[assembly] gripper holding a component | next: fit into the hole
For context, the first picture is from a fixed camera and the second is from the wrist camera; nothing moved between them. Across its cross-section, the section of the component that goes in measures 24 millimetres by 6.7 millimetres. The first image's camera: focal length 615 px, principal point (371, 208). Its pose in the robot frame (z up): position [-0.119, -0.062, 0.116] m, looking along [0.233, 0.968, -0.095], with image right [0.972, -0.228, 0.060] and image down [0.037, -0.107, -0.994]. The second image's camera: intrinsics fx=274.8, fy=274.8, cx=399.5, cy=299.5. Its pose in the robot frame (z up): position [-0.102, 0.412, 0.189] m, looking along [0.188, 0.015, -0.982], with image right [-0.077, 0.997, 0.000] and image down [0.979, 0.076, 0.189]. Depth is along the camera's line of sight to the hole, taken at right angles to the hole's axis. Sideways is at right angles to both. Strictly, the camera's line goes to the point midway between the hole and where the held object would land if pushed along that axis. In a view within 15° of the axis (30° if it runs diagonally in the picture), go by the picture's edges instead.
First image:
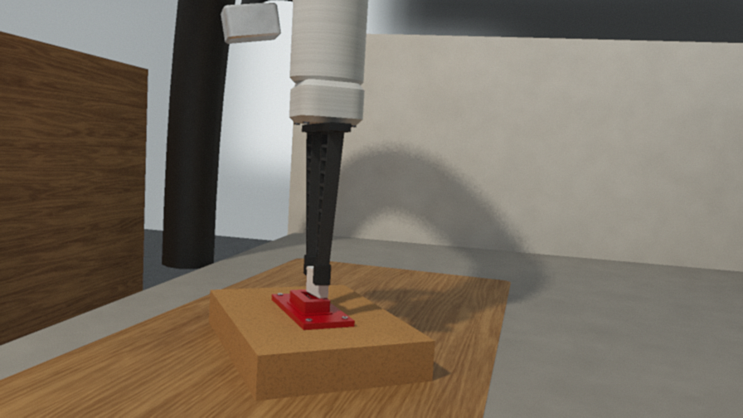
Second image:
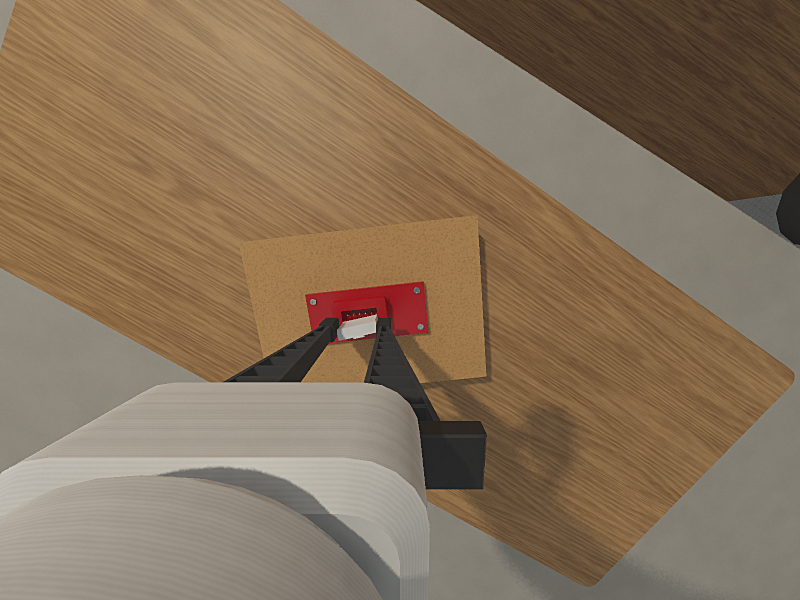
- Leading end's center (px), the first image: (316, 294)
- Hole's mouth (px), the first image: (309, 295)
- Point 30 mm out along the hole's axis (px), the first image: (311, 255)
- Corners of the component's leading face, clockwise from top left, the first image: (306, 291), (314, 290), (327, 298), (319, 298)
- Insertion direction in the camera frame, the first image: [-0.06, 0.99, 0.10]
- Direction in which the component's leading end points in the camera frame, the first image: [-0.06, 0.99, 0.10]
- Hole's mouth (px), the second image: (359, 314)
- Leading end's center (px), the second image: (361, 322)
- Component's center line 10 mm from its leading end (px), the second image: (359, 326)
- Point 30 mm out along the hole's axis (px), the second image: (351, 327)
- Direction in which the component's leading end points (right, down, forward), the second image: [0.00, -0.19, 0.98]
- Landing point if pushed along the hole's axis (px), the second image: (361, 322)
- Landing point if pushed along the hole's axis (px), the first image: (316, 294)
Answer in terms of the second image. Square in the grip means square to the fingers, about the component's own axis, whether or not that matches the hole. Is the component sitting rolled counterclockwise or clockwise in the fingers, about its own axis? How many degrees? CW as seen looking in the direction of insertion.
13° counterclockwise
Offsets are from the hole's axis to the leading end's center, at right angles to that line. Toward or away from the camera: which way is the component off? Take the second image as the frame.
Away from the camera
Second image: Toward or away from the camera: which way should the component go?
Toward the camera
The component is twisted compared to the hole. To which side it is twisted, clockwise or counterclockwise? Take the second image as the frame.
Counterclockwise
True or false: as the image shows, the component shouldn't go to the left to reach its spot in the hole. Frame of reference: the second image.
False
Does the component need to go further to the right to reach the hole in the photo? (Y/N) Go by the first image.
N
